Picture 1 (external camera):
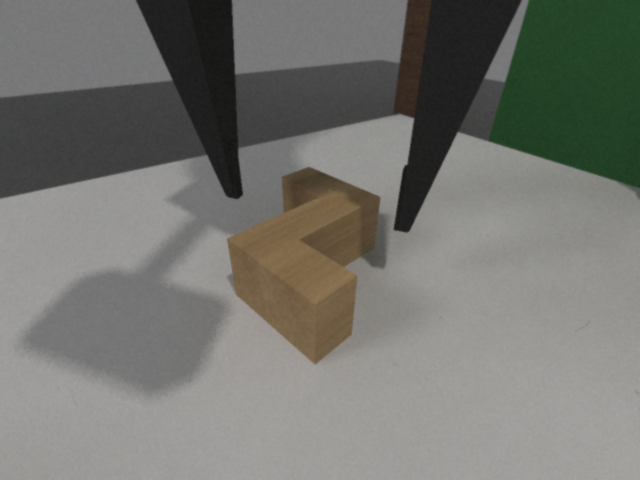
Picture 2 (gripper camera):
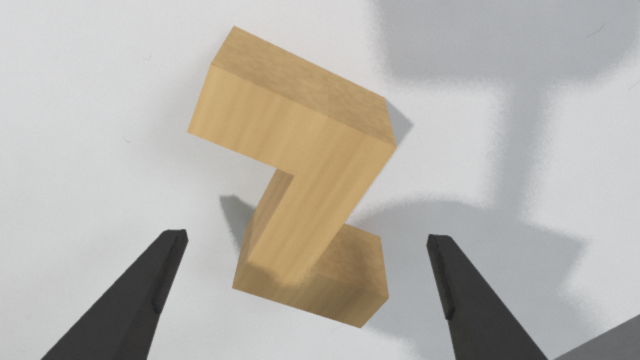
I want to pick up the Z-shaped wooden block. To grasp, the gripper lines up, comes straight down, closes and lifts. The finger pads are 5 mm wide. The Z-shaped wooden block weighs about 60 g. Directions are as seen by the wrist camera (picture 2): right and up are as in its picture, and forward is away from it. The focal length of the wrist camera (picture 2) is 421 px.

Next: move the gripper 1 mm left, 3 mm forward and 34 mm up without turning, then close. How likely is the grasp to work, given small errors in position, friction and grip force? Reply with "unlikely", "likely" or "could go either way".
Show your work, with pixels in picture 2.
Open fingertips: (186, 133) and (421, 138)
Their height above the table: 9 mm
Way in: clear.
The fingers overlap it by 23 mm from their tips.
Width at the pads: 31 mm
Once gripped, the pads press on it about 20° from head-on.
Weight: about 60 g
Center of mass: (305, 196), 22 mm horizontally from the middle of where it's gripped
The pads can hold that.
Answer: likely

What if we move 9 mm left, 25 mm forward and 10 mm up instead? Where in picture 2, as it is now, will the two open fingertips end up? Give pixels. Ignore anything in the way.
(185, 200) and (388, 204)

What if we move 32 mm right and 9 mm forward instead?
(288, 231) and (513, 235)
